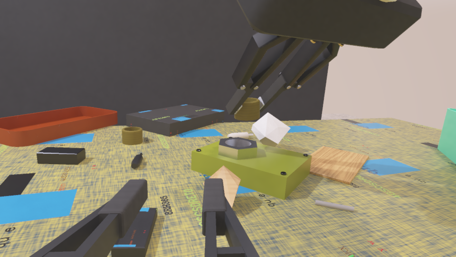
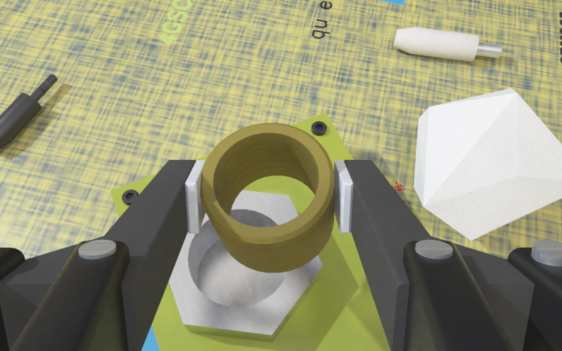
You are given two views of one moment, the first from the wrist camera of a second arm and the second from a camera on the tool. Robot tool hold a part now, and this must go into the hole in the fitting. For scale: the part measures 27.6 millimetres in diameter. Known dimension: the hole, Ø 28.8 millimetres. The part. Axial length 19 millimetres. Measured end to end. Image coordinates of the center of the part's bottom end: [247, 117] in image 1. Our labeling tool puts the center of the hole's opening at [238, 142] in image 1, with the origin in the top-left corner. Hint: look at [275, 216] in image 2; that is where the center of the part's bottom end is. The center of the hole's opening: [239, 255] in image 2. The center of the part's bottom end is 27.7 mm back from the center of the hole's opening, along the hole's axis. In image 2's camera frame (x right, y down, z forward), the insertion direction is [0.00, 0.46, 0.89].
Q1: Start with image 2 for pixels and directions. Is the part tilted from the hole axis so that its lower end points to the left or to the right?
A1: right
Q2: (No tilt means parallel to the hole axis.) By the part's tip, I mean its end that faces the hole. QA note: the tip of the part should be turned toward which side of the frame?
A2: Left
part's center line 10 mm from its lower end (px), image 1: [246, 108]
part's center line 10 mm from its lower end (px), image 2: [270, 197]
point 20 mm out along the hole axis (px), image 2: [233, 229]
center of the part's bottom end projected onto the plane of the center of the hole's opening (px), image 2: [275, 254]
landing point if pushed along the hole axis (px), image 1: [245, 141]
